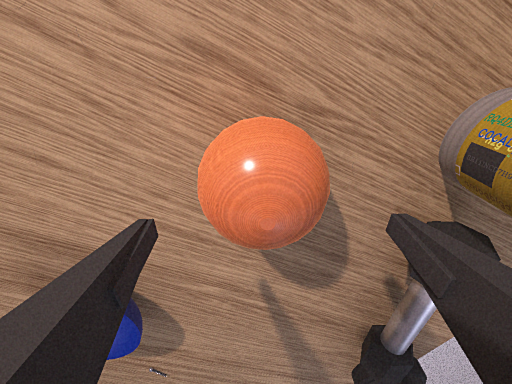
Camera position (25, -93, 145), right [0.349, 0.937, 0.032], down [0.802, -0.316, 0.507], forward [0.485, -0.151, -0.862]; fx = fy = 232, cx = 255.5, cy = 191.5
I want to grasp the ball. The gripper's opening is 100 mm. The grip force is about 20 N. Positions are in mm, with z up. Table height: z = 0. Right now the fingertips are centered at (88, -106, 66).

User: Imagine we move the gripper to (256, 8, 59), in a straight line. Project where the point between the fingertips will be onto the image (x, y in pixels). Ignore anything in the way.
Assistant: (490, 341)

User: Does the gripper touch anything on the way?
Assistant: No.
